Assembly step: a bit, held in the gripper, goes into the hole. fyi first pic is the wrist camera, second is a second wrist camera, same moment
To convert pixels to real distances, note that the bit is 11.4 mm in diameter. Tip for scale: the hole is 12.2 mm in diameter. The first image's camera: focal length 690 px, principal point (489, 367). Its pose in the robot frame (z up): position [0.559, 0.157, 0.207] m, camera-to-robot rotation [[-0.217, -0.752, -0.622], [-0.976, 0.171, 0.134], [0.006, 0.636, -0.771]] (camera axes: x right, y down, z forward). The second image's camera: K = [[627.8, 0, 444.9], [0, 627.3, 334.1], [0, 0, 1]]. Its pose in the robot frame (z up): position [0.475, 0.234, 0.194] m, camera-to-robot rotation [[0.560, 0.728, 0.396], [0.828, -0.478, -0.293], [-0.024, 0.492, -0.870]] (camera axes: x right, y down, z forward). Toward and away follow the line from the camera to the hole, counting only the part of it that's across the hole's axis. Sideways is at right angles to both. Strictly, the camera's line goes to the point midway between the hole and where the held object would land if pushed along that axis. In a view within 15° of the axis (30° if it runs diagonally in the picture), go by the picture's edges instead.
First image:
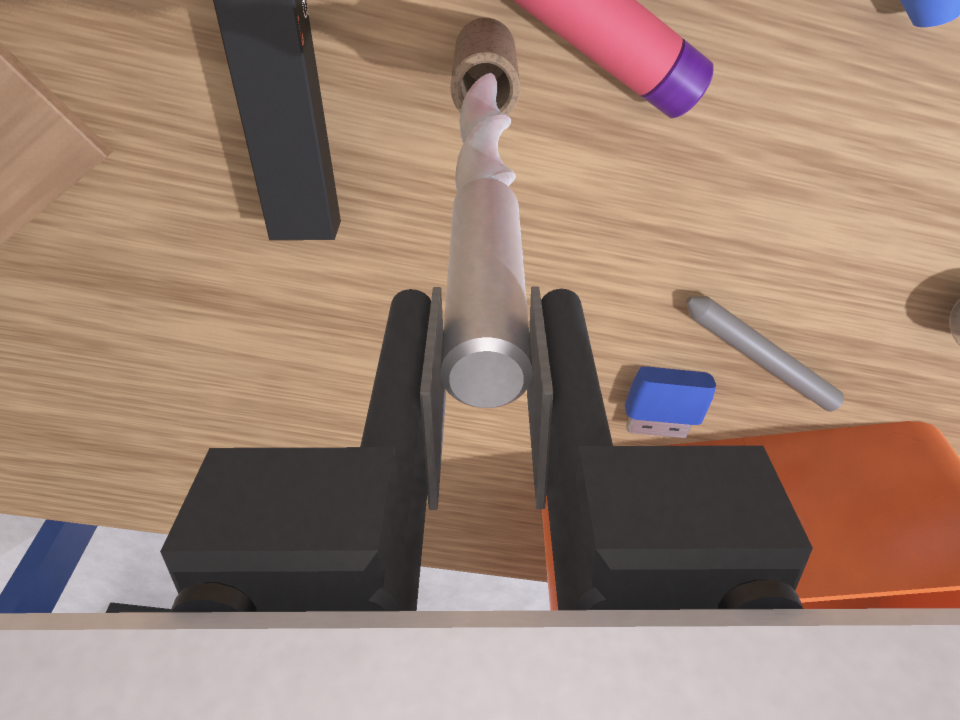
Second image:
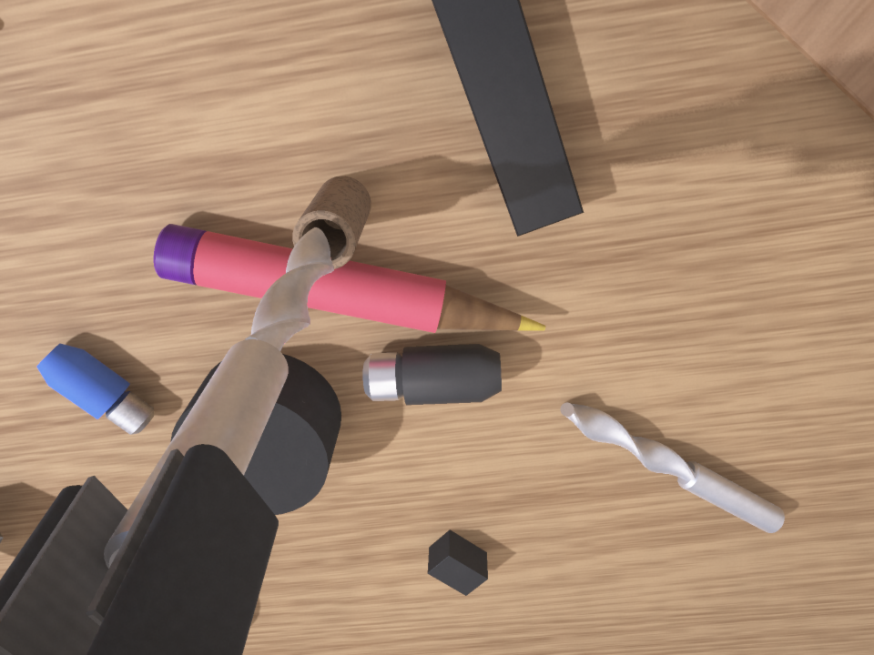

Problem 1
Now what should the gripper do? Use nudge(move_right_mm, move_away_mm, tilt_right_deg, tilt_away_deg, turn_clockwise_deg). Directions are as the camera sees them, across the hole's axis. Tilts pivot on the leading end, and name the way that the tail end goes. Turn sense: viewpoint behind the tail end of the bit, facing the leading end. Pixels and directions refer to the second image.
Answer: nudge(0.1, 0.1, 0, 0, 0)

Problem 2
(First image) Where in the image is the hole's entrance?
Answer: (485, 89)

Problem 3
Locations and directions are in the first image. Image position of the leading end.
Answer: (485, 97)

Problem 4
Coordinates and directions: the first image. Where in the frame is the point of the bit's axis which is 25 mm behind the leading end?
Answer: (485, 136)

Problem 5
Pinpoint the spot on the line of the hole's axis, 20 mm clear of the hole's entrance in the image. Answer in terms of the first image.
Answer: (485, 119)

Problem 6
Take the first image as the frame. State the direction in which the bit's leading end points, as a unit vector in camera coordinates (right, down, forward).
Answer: [-0.01, -0.64, 0.77]

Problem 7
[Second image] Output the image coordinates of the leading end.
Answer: (320, 247)

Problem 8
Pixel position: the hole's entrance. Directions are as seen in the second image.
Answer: (323, 241)

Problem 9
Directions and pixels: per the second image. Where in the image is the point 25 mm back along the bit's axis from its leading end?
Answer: (298, 288)

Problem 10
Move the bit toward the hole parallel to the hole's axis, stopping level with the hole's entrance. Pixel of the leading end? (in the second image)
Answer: (323, 240)

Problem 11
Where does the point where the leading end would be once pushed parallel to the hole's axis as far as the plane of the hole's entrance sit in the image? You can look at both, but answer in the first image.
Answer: (485, 90)
